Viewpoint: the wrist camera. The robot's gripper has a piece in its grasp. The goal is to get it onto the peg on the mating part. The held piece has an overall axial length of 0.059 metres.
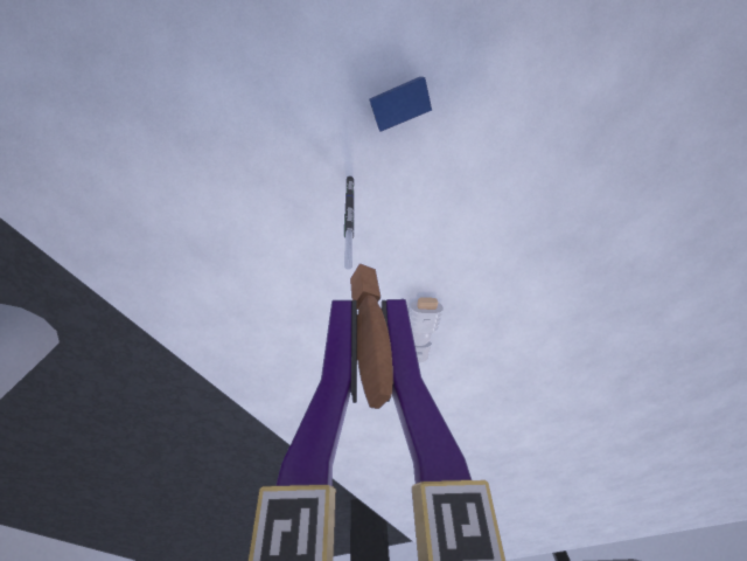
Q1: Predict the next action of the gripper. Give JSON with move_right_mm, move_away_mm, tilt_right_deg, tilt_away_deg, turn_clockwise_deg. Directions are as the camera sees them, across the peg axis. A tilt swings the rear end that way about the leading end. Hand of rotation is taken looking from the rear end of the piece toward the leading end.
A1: {"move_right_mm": -6.5, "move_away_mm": 2.7, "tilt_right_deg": -3, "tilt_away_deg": -4, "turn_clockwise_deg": -28}

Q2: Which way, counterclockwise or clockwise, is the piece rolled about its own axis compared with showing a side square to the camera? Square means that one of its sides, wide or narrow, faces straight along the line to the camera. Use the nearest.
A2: clockwise

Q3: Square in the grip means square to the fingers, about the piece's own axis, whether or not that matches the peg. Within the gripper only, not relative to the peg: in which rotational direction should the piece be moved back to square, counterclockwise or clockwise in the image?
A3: Counterclockwise
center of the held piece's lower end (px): (362, 273)
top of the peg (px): (348, 264)
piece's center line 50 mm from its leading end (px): (376, 373)
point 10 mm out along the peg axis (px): (348, 276)
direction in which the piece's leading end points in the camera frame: [-0.10, -0.63, 0.77]
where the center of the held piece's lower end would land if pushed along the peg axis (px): (362, 259)
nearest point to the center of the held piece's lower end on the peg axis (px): (348, 279)
